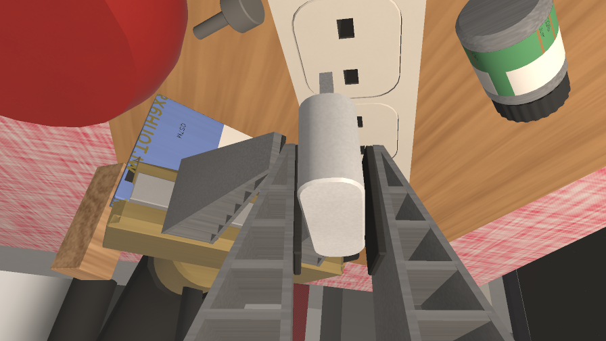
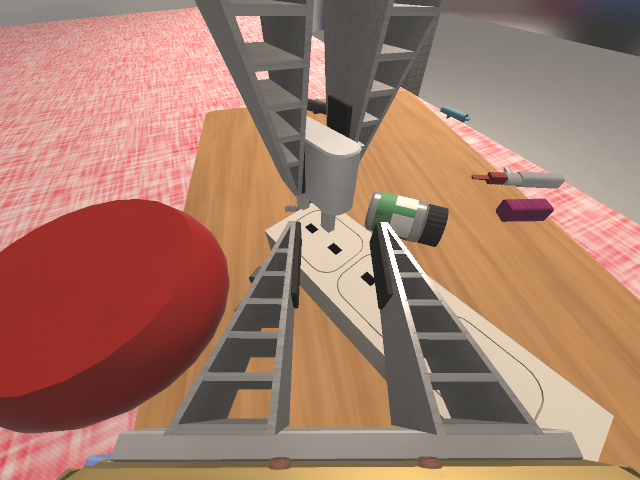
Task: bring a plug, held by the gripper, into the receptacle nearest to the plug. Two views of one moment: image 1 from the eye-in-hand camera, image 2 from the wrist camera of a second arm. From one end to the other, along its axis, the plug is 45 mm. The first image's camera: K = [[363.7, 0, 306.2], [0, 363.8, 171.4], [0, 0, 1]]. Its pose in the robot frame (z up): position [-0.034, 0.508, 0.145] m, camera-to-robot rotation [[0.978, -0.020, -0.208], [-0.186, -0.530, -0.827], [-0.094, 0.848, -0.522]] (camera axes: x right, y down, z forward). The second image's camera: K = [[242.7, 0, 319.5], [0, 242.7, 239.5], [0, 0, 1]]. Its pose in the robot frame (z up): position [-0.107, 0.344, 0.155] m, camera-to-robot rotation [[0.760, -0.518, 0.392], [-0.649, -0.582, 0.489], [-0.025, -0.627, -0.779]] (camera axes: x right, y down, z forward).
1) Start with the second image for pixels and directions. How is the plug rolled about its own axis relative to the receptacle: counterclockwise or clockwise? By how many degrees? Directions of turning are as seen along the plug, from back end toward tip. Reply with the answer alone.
Clockwise, 3°
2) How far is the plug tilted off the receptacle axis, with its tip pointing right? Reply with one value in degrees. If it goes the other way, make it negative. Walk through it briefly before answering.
Tip at [314, 217]
30 mm back along its center line: [315, 166]
If it were straight, that would be at [311, 169]
The difference has a component of 3.9 px right
At about 2.24 px/mm, that's 3.9 / 2.24 = 1.7 mm
Its back end leans asin(1.7 / 30) = 3° that way, so its tip points left
Answer: -3
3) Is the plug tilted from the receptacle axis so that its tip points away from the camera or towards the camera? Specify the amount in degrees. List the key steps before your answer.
Tip at [314, 217]
30 mm back along its center line: [315, 166]
If it were straight, that would be at [311, 169]
The difference has a component of 3.6 px away from the camera
At about 1.33 px/mm, that's 3.6 / 1.33 = 2.7 mm
Its back end leans asin(2.7 / 30) = 5° that way, so its tip points towards the camera
Answer: Towards, 5°
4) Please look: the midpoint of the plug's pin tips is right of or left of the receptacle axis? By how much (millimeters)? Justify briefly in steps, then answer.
Tip at [314, 217], receptacle at [322, 238]
Gap along the axis ≈ 23.2 mm
Pushed straight in, it lands at [316, 243]
Its miss has a component of 6.7 px left
Scale that way ≈ 1.62 px/mm
Offset = 6.7 / 1.62 = 4.1 mm
Answer: Left, 4.1 mm
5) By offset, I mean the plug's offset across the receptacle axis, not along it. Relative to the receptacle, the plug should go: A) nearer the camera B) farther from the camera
B
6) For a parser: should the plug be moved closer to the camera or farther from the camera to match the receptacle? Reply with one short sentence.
It should be moved farther from the camera.
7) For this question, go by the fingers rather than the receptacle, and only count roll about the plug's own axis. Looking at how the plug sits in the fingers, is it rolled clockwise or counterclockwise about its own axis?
Counterclockwise
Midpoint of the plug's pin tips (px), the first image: [329, 104]
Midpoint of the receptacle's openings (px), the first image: [348, 54]
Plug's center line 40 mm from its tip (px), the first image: [334, 209]
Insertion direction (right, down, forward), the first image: [0.09, -0.85, 0.52]
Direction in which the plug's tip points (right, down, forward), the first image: [0.00, -0.82, 0.57]
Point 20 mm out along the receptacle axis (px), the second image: [322, 215]
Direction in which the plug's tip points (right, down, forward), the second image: [-0.03, 0.70, 0.72]
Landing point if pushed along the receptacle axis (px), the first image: [333, 57]
